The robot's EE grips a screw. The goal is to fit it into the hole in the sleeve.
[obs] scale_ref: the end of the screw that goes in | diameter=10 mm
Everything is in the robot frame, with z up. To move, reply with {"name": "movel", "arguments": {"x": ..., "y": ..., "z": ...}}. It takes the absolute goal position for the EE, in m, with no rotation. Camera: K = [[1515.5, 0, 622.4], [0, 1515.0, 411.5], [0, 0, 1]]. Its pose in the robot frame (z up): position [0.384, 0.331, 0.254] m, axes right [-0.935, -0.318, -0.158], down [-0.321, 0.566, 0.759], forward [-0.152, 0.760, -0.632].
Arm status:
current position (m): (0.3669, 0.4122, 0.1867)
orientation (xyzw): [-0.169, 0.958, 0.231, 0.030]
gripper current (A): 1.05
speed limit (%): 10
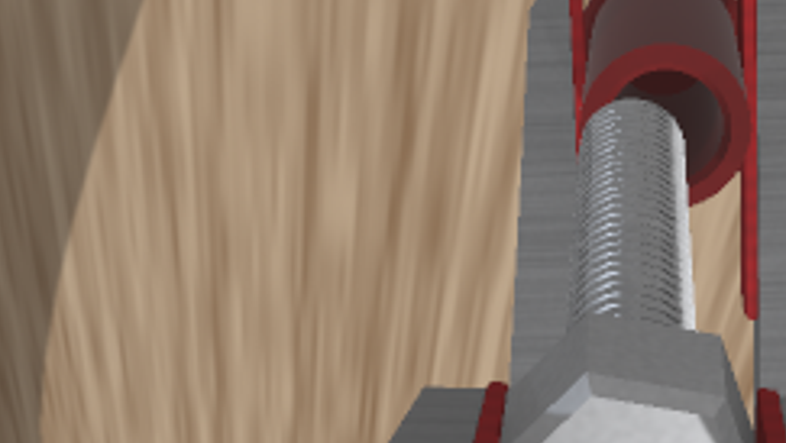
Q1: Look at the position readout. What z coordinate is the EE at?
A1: 0.1867
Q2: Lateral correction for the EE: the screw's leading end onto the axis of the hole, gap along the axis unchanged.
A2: {"name": "movel", "arguments": {"x": 0.3636, "y": 0.4117, "z": 0.1865}}
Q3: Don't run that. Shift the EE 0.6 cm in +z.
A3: {"name": "movel", "arguments": {"x": 0.3669, "y": 0.4122, "z": 0.1927}}
